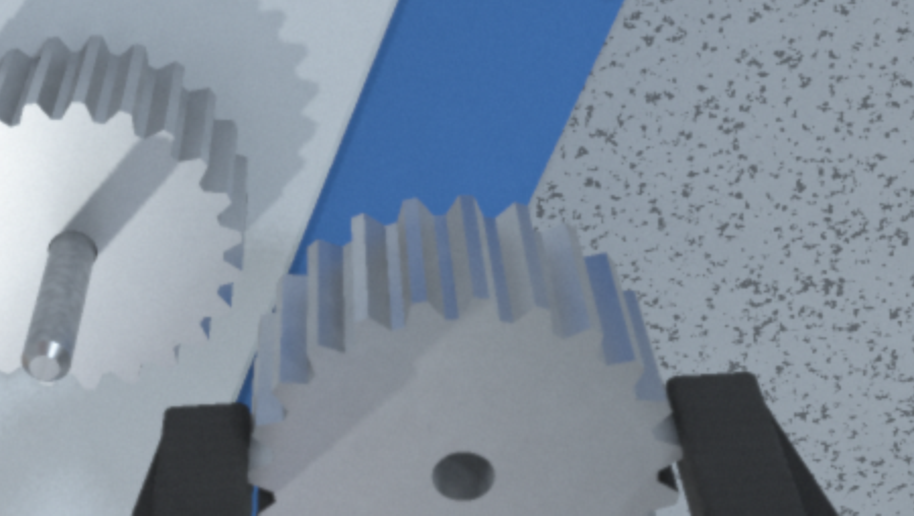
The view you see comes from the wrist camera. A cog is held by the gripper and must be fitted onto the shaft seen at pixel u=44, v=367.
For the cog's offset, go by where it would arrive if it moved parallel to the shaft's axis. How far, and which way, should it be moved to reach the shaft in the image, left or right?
42.6 mm left
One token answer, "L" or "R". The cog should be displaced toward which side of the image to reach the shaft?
L
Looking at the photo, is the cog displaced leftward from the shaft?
No
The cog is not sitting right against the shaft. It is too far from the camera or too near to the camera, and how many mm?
Too near to the camera, by 6.3 mm.
